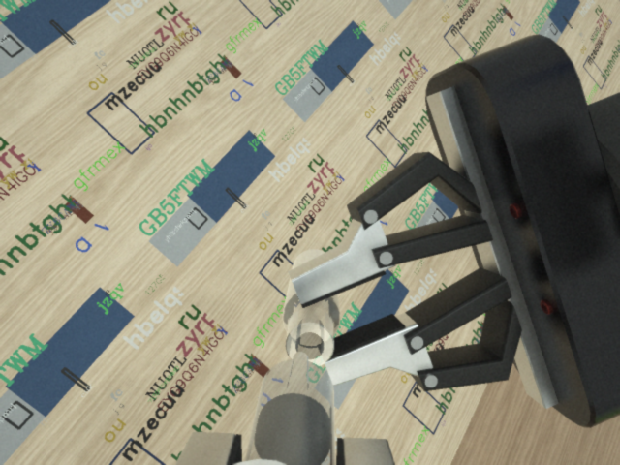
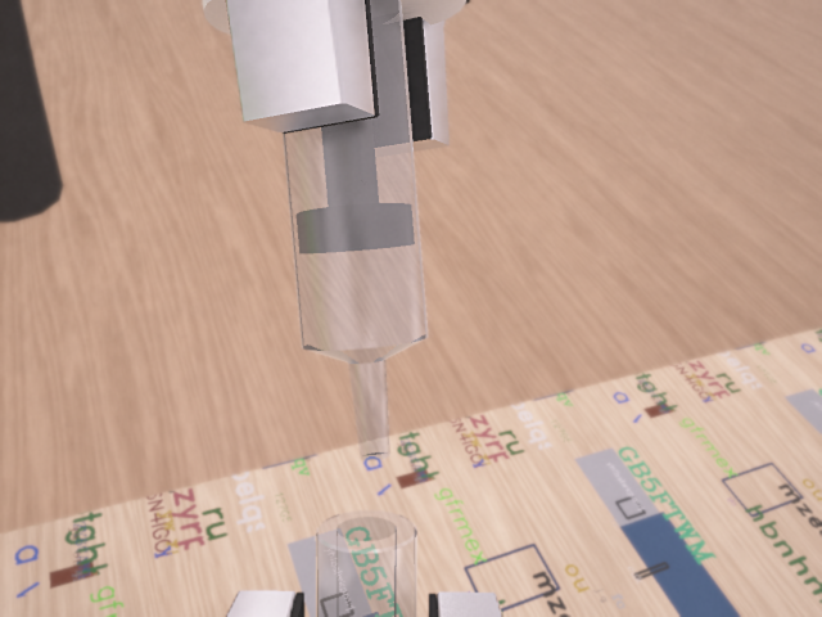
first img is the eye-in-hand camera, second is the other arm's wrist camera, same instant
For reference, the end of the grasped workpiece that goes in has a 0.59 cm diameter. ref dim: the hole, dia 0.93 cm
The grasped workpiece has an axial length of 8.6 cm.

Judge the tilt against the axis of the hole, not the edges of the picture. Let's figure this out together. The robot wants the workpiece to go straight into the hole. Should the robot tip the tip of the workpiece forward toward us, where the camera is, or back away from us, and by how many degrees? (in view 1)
Back away from us, 6 degrees.

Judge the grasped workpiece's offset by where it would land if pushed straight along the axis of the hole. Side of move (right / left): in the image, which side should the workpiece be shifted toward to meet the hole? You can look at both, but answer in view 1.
Right
